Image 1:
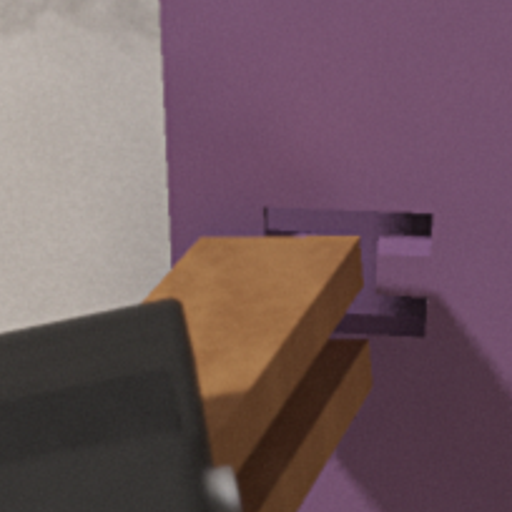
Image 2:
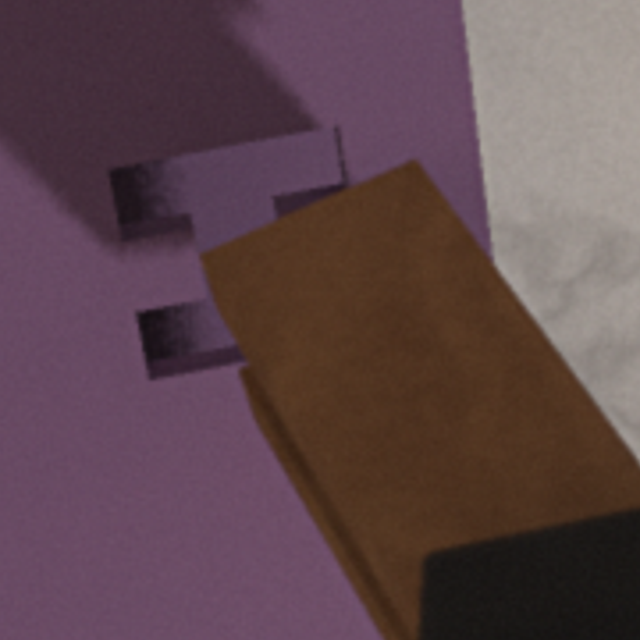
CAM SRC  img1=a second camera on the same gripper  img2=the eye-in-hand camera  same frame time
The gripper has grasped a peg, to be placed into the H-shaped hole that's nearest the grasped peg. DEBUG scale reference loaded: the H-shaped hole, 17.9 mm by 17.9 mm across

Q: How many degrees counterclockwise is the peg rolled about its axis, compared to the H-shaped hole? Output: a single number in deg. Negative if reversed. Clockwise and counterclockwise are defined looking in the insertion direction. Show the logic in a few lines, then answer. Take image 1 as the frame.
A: Across its leading end, its midline runs from (215, 308) to (362, 310)
Matched to the H-shaped hole, that would run from (215, 297) to (362, 321)
So it's rolled about 9° counterclockwise
Answer: 9

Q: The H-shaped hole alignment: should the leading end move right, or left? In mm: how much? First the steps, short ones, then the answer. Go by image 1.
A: Leading end at (287, 309), H-shaped hole at (345, 273)
Gap along the axis ≈ 7.7 mm
Pushed straight in, it lands at (293, 265)
Its miss has a component of 52.5 px left
Scale that way ≈ 9.14 px/mm
Offset = 52.5 / 9.14 = 5.7 mm
Answer: 5.7 mm right

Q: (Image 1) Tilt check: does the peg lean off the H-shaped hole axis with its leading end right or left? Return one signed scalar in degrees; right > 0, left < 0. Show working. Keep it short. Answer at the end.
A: Leading end at (287, 309)
20 mm back along its center line: (231, 384)
If it were straight, that would be at (270, 435)
The difference has a component of 44.1 px left
At about 10.01 px/mm, that's 44.1 / 10.01 = 4.4 mm
Its tail end leans asin(4.4 / 20) = 13° that way, so its leading end points right
Answer: 13

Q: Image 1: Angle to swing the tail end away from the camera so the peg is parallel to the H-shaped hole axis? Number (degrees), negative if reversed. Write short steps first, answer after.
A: Leading end at (287, 309)
20 mm back along its center line: (231, 384)
If it were straight, that would be at (270, 435)
The difference has a component of 37.1 px towards the camera
At about 7.04 px/mm, that's 37.1 / 7.04 = 5.3 mm
Its tail end leans asin(5.3 / 20) = 15° that way, so its leading end points away from the camera
Answer: 15
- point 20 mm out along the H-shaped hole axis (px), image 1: (333, 394)
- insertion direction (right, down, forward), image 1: [0.26, -0.66, 0.70]
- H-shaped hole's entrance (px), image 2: (242, 255)
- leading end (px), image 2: (330, 288)
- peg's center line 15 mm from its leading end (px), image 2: (408, 408)
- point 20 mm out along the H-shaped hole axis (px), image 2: (275, 358)
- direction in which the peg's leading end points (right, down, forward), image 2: [-0.37, -0.64, 0.68]
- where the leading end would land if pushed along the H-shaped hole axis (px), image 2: (315, 251)

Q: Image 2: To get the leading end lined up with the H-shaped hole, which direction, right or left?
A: left

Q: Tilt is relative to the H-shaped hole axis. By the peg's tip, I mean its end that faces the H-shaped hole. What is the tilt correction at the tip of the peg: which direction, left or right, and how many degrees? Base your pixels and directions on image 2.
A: Right, 9°

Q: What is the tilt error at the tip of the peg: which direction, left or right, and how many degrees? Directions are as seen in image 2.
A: Left, 9°
